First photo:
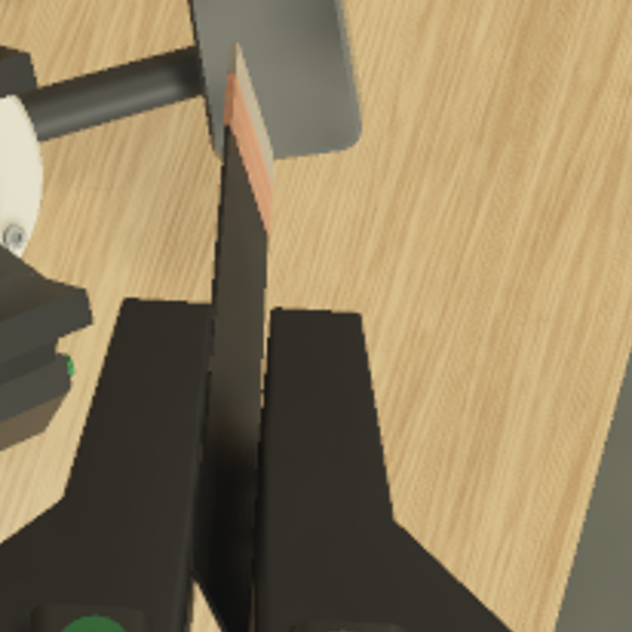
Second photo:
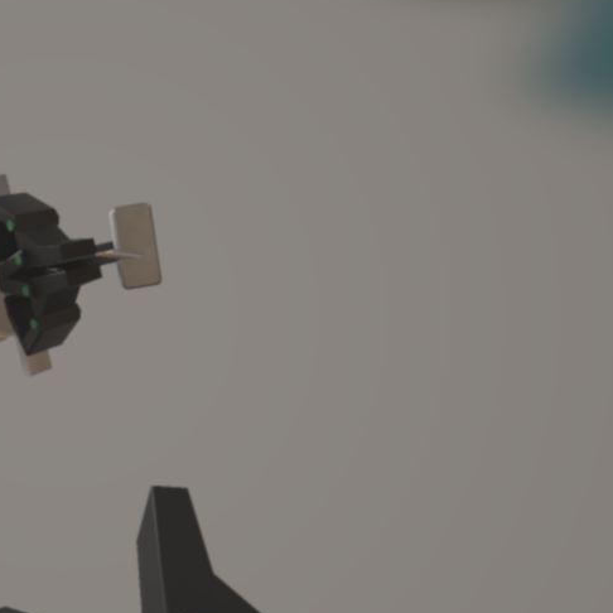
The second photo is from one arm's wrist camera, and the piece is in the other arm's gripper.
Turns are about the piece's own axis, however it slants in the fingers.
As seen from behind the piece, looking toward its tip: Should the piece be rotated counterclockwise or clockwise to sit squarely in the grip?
Clockwise

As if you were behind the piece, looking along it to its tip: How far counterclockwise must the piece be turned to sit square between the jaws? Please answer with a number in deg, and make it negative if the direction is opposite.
-15

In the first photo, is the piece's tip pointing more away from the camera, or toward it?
Away

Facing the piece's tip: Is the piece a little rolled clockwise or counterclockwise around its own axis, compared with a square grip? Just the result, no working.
Clockwise

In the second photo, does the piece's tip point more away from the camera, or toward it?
Toward

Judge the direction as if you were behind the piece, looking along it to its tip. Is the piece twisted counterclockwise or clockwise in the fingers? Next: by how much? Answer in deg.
Counterclockwise, 15°
